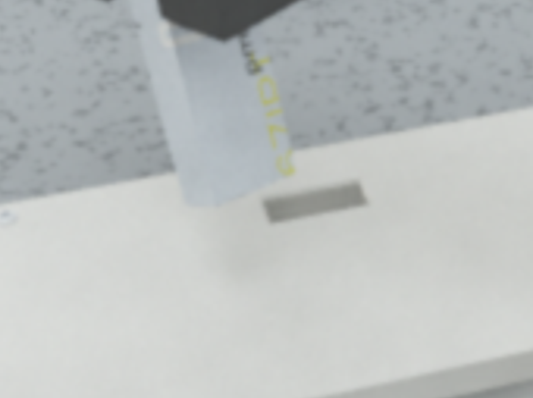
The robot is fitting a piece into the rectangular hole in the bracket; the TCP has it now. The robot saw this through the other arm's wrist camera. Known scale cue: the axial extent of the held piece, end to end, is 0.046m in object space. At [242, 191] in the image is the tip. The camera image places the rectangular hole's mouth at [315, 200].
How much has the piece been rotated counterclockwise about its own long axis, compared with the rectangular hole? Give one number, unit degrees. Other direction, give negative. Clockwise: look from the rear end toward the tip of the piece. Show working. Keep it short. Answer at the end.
Across its tip, its midline runs from [204, 206] to [278, 175]
Matched to the rectangular hole, that would run from [192, 203] to [291, 178]
So it's rolled about 37° counterclockwise
Answer: 37
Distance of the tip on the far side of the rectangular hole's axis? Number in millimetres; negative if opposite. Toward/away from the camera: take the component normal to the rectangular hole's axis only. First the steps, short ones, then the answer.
Tip at [242, 191], rectangular hole at [315, 200]
Gap along the axis ≈ 14.3 mm
Pushed straight in, it lands at [253, 260]
Its miss has a component of 51.3 px toward the camera
Scale that way ≈ 3.26 px/mm
Offset = 51.3 / 3.26 = 15.7 mm
Answer: -15.7
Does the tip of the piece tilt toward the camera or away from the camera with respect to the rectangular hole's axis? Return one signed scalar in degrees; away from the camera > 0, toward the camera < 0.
-21
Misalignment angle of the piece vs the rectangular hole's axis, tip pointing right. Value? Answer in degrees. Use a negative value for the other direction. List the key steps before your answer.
Tip at [242, 191]
20 mm back along its center line: [211, 70]
If it were straight, that would be at [225, 82]
The difference has a component of 13.2 px left
At about 6.44 px/mm, that's 13.2 / 6.44 = 2.0 mm
Its rear end leans asin(2.0 / 20) = 6° that way, so its tip points right
Answer: 6
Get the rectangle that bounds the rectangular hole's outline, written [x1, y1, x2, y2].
[261, 179, 369, 222]
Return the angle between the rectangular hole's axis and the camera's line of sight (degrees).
56 degrees
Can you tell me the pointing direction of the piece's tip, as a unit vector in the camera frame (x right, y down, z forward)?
[0.19, 0.92, 0.33]
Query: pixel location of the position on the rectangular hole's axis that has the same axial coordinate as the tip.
[307, 133]
